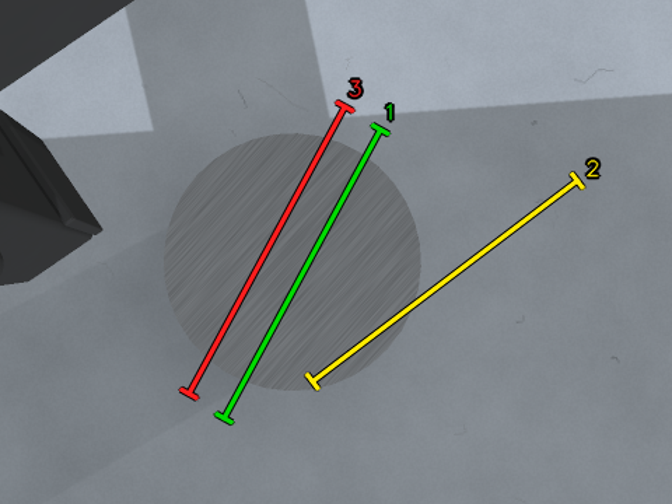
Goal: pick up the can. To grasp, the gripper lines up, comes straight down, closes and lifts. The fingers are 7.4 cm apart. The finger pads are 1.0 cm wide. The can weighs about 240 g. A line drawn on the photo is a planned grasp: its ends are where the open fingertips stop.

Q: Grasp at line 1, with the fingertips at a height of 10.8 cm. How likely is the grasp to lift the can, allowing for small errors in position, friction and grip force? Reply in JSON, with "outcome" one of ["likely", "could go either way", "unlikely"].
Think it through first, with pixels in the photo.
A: Open fingertips: [224, 418] and [380, 129]
Way in: clear.
The fingers overlap it by 2.6 cm from their tips.
Width at the pads: 5.2 cm
Once gripped, the pads press on it head-on.
Weight: about 240 g
Center of mass: [281, 265], 0.4 cm horizontally from the middle of where it's gripped
The pads can hold that.
Answer: {"outcome": "likely"}
